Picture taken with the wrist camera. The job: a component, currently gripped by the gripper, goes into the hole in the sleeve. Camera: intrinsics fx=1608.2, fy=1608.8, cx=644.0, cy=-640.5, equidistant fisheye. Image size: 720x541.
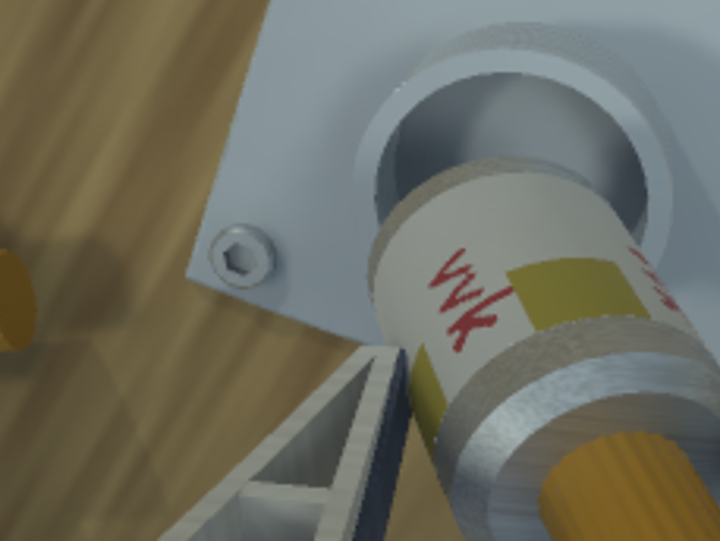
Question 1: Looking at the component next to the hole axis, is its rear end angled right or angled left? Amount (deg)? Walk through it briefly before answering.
Leading end at (489, 251)
30 mm back along its center line: (602, 467)
If it were straight, that would be at (442, 375)
The difference has a component of 186.2 px right
At about 14.8 px/mm, that's 186.2 / 14.8 = 12.6 mm
Its rear end leans asin(12.6 / 30) = 25° that way, so its leading end points left
=> 25° right
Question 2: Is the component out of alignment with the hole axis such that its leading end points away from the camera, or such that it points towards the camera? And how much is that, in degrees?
9° towards
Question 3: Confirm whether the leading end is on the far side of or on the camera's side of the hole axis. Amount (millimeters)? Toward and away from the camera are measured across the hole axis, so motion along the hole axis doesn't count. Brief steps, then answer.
Leading end at (489, 251), hole at (510, 201)
Gap along the axis ≈ 11.5 mm
Pushed straight in, it lands at (502, 216)
Its miss has a component of 16.8 px away from the camera
Scale that way ≈ 10.1 px/mm
Offset = 16.8 / 10.1 = 1.7 mm
=> 1.7 mm to the far side
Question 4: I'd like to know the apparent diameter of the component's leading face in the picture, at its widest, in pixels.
207
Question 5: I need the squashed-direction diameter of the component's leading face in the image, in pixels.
163
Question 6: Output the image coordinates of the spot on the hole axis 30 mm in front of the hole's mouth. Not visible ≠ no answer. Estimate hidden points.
(473, 303)
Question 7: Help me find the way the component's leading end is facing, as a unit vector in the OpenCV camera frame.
[-0.34, -0.04, 0.94]
